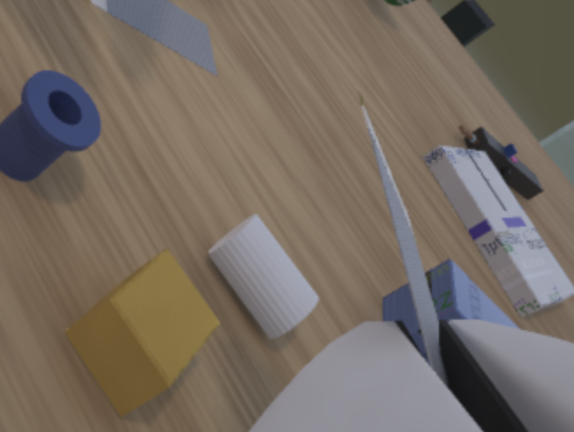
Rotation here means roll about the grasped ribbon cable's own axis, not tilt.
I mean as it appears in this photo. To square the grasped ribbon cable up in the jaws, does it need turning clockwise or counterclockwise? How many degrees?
Clockwise, 21 degrees
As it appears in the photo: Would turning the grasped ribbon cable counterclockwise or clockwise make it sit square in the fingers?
Clockwise
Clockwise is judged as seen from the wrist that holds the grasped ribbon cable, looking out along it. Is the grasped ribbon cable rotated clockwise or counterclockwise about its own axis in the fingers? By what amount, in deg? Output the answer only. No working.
Counterclockwise, 21 degrees
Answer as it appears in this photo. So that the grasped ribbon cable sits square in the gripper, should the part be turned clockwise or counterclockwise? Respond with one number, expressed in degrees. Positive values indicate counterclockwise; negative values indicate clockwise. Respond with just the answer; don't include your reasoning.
-21
